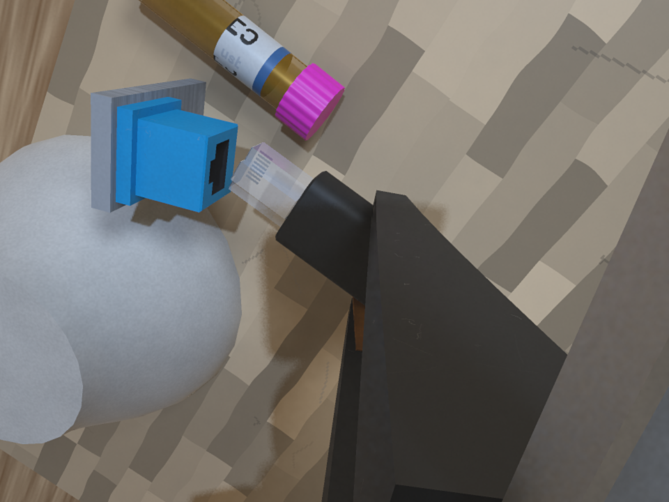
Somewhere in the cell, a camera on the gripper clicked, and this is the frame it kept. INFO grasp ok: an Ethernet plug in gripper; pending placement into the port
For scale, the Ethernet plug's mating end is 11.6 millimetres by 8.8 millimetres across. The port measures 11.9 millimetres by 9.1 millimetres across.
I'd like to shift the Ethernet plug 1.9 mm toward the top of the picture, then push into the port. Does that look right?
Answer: Not yet. That move goes the wrong way. Swing the Ethernet plug's back end 22° toward the top of the picture and 6° toward the viewer, pivoting on its tip. Shift the Ethernet plug 1.9 mm toward the bottom of the picture. Then guide it straight in.

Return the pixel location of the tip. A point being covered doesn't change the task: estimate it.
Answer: [245, 164]

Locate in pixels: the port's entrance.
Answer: [220, 167]

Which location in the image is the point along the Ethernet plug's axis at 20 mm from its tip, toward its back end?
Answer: [316, 217]

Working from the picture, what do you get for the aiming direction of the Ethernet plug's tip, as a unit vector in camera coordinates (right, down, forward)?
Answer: [-0.81, -0.59, 0.00]

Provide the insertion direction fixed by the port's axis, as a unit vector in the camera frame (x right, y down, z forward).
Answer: [-0.96, -0.26, 0.14]

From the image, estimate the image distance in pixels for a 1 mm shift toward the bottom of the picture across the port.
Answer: 4.4

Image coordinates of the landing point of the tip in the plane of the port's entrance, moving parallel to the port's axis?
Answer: [222, 158]
